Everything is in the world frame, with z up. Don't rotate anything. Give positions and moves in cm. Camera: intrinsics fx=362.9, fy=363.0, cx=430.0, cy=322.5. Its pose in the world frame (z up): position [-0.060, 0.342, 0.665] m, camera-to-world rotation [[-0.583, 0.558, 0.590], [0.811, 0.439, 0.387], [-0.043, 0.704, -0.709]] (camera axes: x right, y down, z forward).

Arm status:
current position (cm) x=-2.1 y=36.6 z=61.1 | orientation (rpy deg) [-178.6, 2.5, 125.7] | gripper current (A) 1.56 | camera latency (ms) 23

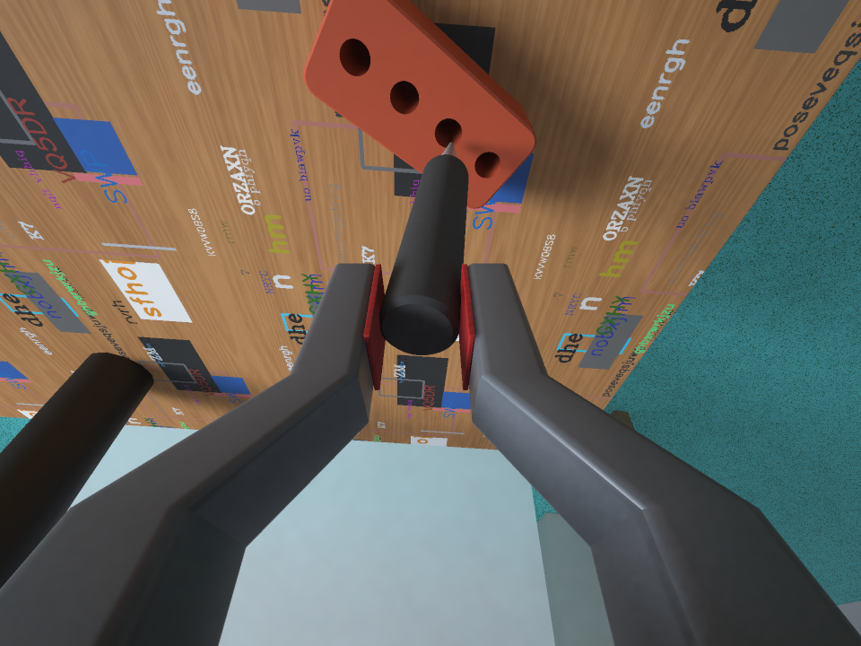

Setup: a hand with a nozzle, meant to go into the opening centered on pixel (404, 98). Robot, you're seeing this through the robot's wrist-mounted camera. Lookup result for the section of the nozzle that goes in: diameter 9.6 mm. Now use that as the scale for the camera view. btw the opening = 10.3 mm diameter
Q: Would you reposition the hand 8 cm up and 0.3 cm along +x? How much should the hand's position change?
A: x=0.3 y=0.0 z=8.0
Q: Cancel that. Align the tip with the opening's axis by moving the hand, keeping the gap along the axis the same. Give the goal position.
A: x=-2.2 y=34.4 z=61.1
